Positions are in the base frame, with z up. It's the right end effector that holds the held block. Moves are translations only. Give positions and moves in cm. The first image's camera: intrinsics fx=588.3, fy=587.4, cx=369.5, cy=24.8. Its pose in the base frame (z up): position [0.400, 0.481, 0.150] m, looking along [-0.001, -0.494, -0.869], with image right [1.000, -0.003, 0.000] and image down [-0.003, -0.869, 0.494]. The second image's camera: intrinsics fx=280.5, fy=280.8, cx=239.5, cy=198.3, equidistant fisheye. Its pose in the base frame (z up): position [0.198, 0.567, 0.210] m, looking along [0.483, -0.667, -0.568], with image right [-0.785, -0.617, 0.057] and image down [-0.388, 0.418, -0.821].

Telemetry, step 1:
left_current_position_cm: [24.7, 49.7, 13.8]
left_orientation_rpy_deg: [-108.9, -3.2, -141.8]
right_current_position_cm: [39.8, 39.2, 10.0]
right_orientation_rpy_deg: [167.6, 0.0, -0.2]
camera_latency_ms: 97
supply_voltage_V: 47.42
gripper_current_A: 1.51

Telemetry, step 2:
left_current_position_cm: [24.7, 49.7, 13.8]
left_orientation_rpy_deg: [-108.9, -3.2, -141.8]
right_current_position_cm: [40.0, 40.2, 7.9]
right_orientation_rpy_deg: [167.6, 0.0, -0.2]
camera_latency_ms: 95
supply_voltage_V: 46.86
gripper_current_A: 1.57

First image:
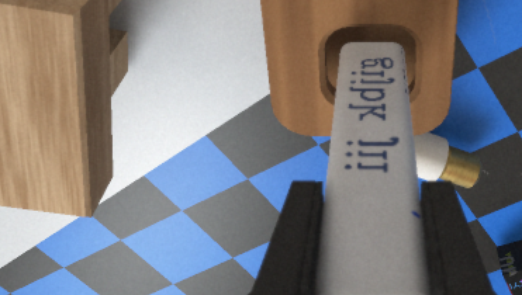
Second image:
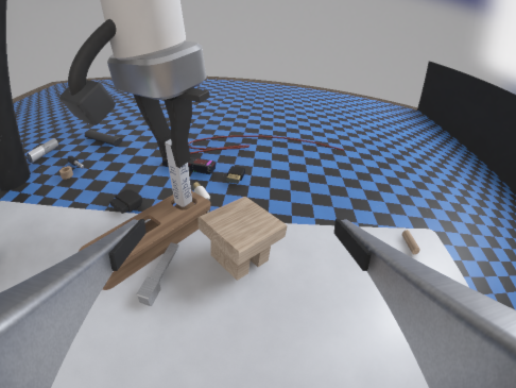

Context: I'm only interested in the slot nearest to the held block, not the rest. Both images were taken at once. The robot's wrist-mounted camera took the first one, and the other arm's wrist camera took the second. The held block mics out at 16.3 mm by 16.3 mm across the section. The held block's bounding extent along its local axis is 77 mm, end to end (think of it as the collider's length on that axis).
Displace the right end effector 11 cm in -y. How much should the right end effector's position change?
[0.0, -11.0, 0.0]
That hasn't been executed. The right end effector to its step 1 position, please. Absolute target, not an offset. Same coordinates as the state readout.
[39.8, 39.2, 10.0]
